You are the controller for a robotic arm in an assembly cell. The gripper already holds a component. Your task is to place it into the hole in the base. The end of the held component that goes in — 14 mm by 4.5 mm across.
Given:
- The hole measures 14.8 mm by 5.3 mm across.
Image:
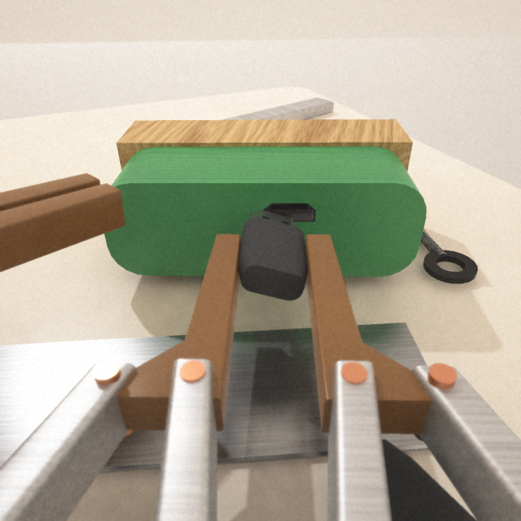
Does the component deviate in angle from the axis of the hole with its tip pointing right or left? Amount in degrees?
0 degrees
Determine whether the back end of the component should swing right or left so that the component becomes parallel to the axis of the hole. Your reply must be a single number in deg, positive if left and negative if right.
0
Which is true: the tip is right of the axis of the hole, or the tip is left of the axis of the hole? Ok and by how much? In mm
Left, 4.9 mm
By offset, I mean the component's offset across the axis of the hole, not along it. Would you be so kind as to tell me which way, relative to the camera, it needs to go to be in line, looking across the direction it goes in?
Toward the camera
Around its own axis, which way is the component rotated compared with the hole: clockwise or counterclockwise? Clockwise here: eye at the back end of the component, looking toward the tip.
Clockwise
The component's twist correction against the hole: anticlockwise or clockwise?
The twist correction is anticlockwise.
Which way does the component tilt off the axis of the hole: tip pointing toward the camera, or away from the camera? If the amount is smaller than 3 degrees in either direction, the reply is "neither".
neither
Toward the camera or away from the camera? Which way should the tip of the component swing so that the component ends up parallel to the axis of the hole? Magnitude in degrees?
0 degrees
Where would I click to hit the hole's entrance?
[289, 212]
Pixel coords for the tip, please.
[273, 219]
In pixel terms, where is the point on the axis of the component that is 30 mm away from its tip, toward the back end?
[273, 278]
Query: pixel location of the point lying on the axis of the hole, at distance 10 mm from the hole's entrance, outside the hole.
[290, 229]
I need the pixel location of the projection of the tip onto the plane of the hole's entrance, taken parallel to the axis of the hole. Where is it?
[273, 219]
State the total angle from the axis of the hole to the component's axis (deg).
0 degrees
